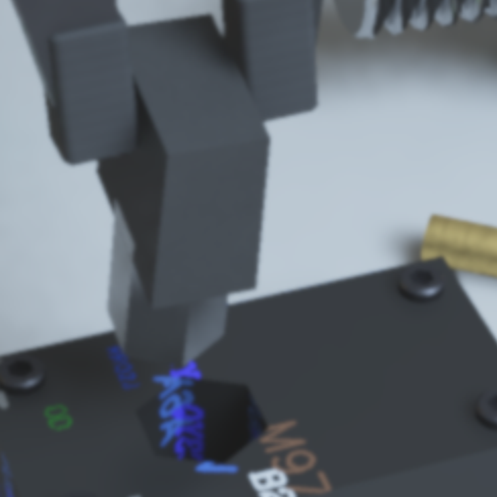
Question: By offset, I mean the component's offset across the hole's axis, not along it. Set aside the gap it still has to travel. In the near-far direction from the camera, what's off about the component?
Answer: It's too far from the camera.
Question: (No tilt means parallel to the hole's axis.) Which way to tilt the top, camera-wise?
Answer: Away from the camera.
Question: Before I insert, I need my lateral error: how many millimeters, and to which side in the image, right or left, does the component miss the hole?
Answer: 4.4 mm, left
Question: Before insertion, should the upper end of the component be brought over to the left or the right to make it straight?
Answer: left
